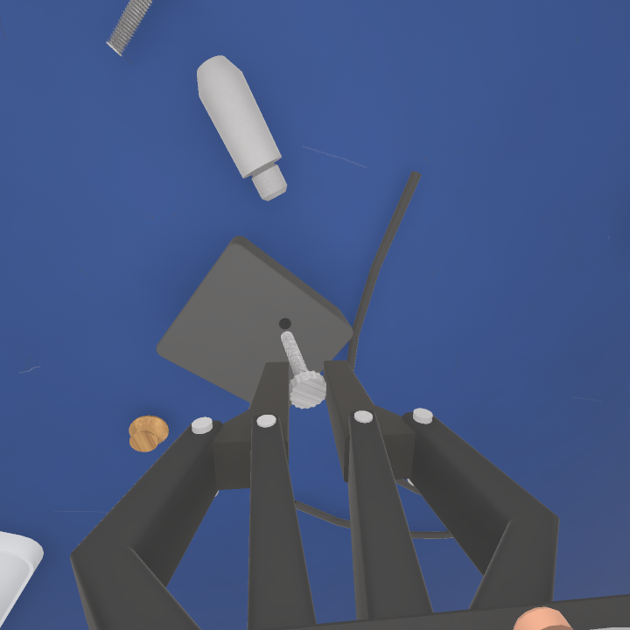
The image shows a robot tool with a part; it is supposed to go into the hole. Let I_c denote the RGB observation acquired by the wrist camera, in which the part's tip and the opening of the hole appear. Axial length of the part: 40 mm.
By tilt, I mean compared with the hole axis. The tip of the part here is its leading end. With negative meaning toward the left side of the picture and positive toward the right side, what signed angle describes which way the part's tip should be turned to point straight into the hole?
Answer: +6°

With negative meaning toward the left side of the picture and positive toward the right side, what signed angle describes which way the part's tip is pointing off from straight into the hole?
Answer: -6°

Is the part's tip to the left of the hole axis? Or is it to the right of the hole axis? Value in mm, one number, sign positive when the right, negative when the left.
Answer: -0.2

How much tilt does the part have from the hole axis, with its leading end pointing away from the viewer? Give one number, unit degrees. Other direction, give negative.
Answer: -7

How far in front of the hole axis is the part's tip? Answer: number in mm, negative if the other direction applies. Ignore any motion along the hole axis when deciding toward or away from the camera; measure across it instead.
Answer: -0.7

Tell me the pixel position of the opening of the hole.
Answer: (285, 323)

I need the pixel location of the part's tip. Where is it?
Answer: (286, 336)

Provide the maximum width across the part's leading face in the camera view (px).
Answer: 12 px

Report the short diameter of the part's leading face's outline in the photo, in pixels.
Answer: 10 px

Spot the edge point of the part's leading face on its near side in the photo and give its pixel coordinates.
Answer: (285, 331)

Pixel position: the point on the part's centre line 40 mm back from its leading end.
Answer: (309, 393)

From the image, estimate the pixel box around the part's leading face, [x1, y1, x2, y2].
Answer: [280, 331, 292, 341]

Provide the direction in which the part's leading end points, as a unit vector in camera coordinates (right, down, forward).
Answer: [-0.28, -0.47, 0.84]

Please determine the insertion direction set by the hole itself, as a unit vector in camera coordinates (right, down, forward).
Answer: [-0.16, -0.38, 0.91]

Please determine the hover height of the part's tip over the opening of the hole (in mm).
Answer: 13.5 mm

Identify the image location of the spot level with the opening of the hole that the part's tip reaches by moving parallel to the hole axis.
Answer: (284, 325)
